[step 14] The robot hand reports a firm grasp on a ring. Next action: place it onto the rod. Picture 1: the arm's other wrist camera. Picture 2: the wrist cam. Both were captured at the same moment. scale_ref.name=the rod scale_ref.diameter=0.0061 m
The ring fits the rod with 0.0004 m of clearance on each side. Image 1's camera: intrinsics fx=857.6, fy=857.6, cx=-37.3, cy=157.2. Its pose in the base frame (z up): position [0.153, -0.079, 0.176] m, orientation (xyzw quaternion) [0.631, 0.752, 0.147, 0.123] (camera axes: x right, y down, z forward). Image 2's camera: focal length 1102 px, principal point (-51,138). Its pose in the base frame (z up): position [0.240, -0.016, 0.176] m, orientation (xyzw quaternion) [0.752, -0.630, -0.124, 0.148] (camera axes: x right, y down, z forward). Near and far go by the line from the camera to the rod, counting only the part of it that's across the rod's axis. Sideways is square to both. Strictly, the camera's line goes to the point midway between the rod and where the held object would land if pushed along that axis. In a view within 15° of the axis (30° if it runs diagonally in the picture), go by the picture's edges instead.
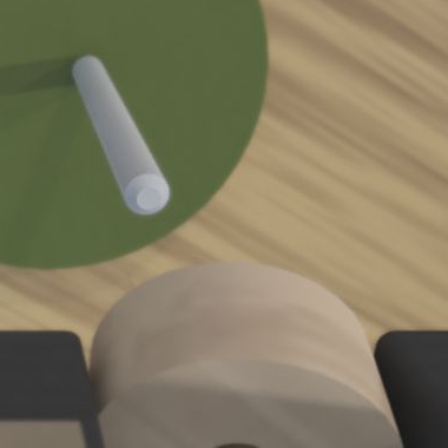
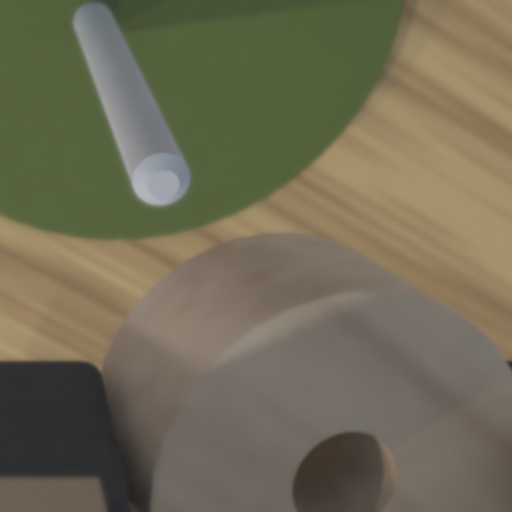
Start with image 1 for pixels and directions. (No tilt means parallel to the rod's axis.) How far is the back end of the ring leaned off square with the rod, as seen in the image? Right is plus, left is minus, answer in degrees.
-12.9°

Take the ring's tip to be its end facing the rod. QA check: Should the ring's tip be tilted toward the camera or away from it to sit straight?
The tip should be tilted 4.1° away from the camera.

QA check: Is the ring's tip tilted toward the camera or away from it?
The tip is tilted 4.1° toward the camera.
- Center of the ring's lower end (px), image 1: (225,366)
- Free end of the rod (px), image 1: (148,198)
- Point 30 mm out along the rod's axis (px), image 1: (207,322)
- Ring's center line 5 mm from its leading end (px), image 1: (230,406)
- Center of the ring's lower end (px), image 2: (259,397)
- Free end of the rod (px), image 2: (163,185)
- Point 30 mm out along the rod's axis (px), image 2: (231,343)
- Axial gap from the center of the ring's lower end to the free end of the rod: 37.4 mm
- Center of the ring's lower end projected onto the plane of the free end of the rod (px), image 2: (166,183)
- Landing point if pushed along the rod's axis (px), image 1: (146,199)
